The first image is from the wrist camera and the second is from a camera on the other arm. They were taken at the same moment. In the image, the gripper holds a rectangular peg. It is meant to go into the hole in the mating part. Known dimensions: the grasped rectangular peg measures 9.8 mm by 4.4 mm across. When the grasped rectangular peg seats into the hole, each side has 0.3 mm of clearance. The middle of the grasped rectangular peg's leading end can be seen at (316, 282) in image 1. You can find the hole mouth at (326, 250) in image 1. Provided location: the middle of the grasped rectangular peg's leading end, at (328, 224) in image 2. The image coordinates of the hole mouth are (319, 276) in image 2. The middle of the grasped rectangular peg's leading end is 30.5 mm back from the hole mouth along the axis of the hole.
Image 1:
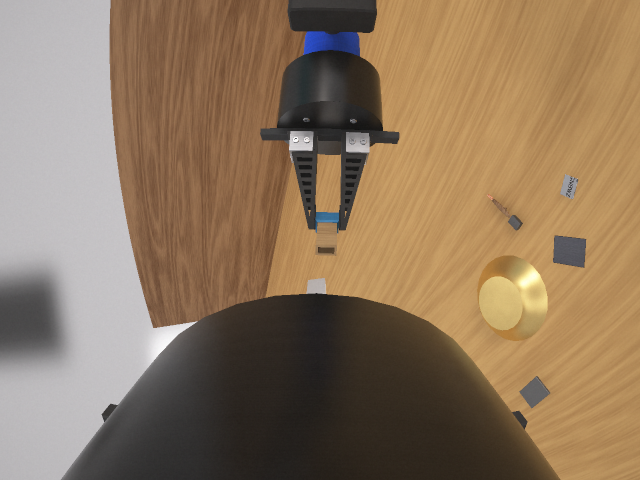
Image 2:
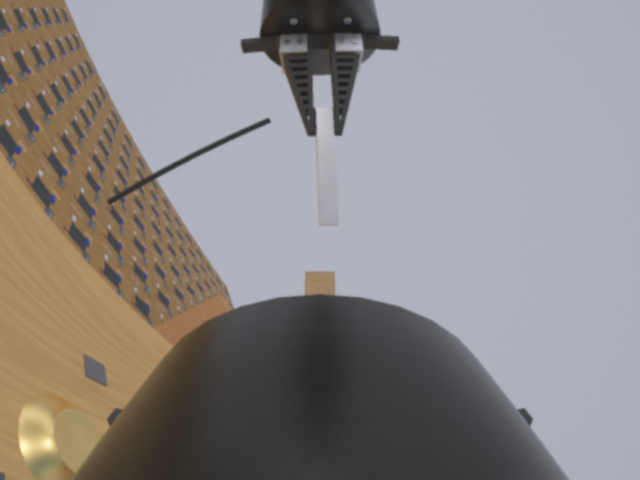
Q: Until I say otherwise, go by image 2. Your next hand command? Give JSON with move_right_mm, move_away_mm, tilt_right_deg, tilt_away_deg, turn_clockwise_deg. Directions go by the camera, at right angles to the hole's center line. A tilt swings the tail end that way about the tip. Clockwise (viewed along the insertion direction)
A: {"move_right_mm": -4.6, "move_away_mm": 0.1, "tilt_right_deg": 2, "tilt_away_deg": 25, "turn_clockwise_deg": 9}

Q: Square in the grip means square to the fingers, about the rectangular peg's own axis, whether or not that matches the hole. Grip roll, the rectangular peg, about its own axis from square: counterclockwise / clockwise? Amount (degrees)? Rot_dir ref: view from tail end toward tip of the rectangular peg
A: 9° counterclockwise
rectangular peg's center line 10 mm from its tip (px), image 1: (316, 288)
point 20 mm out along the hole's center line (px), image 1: (325, 271)
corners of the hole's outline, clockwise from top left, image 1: (318, 247), (334, 247), (334, 253), (318, 253)
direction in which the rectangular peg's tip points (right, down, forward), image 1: [0.00, -0.19, 0.98]
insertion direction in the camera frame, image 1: [0.04, -0.59, 0.81]
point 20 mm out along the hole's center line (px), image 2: (319, 241)
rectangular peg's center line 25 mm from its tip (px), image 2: (327, 179)
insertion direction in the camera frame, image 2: [0.00, 0.79, -0.61]
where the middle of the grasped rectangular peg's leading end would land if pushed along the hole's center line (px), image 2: (329, 276)
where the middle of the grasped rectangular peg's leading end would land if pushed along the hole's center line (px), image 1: (319, 250)

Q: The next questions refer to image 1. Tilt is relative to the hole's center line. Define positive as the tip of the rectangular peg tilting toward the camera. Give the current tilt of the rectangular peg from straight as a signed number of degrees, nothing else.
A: -25

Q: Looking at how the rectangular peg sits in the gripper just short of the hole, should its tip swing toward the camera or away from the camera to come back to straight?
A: Its tip should swing 25° toward the camera.
